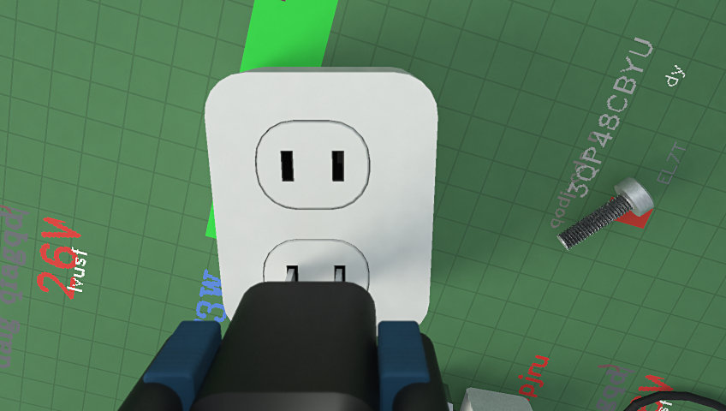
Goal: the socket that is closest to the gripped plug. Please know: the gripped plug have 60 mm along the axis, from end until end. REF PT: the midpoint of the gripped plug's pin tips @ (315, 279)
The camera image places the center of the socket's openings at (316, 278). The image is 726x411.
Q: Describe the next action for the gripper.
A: It's lined up and straight, so push it straight in.
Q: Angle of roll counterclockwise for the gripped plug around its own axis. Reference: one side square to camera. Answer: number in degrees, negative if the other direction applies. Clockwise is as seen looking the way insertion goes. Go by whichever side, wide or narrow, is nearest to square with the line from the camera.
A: +11.9
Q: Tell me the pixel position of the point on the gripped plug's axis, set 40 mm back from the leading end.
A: (297, 373)
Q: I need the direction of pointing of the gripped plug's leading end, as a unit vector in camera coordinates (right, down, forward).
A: [0.00, -0.32, 0.95]
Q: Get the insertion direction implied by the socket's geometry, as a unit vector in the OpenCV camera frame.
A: [0.00, -0.32, 0.95]
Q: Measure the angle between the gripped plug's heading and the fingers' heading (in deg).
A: 1.9 degrees
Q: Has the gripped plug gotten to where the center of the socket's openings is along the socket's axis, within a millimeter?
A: Yes
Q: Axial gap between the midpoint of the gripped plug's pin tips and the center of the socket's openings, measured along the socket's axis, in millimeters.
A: 0 mm
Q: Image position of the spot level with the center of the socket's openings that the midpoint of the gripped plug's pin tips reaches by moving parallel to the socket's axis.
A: (316, 278)
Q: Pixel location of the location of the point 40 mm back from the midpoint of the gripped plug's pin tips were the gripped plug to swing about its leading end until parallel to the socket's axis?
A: (297, 372)
